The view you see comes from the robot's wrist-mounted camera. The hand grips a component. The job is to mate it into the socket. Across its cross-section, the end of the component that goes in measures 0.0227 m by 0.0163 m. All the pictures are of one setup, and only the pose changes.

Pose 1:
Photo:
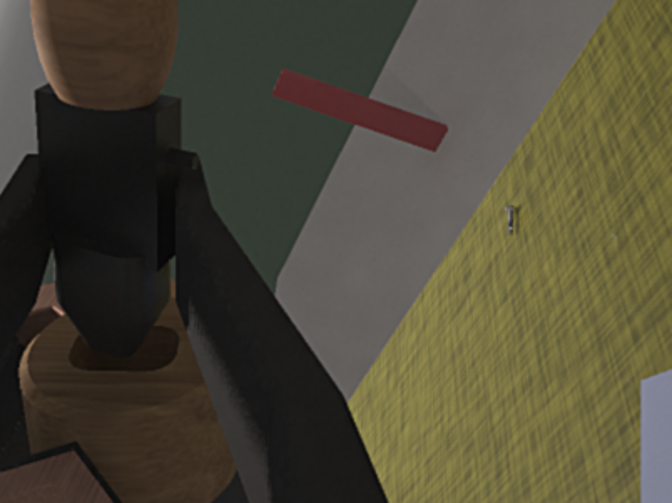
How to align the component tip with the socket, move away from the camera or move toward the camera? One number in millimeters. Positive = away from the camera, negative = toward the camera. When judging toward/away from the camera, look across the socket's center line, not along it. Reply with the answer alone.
2

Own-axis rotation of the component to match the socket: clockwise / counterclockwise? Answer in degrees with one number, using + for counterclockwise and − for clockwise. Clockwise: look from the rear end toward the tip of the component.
21

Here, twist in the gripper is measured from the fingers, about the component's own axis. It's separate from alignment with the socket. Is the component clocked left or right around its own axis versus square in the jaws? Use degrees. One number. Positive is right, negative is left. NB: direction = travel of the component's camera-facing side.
-28
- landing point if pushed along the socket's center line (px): (115, 354)

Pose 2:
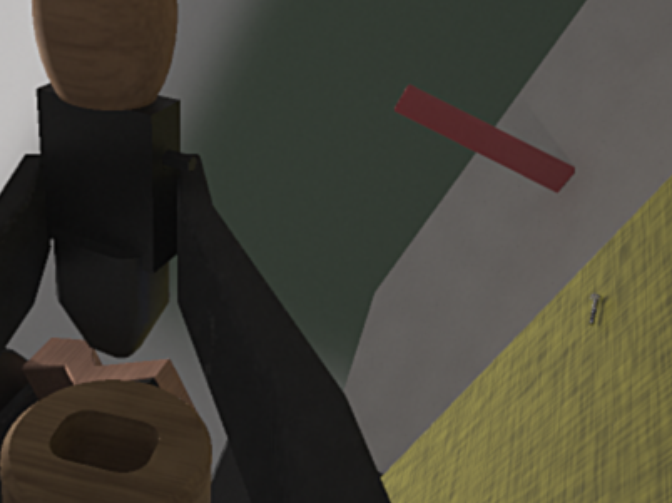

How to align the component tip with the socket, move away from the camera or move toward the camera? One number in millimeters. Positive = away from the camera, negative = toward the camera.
1

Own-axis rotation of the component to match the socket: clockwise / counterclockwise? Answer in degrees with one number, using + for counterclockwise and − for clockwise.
15

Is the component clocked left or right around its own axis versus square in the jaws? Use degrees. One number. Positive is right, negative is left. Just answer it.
-32
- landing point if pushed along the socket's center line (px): (114, 441)

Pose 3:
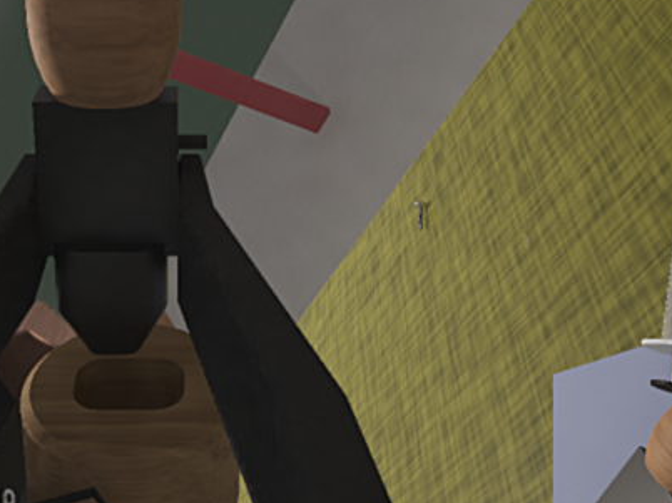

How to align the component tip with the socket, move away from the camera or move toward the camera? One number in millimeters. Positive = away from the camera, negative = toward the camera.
-4

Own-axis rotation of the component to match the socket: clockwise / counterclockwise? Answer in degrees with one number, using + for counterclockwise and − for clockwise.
0

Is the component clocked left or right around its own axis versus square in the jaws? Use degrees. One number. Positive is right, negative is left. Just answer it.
0
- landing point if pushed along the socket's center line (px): (115, 372)

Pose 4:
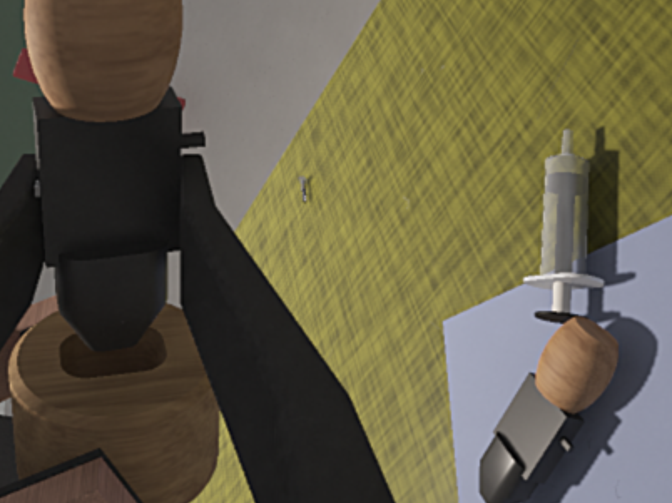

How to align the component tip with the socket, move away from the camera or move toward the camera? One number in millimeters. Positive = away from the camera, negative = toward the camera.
3

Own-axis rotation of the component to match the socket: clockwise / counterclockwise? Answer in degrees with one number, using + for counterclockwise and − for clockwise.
-3

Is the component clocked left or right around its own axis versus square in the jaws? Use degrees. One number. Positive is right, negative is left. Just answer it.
13
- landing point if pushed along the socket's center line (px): (113, 359)
